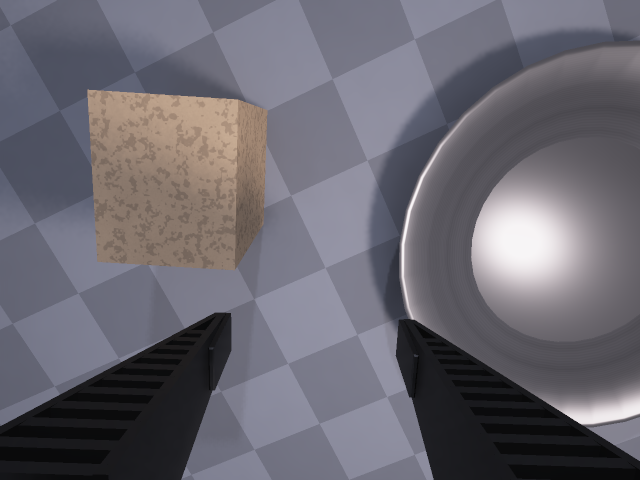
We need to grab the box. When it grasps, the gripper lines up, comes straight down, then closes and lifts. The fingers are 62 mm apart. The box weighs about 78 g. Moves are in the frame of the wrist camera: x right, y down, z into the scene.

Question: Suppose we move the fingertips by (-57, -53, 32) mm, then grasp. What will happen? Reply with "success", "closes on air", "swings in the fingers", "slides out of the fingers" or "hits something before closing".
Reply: success
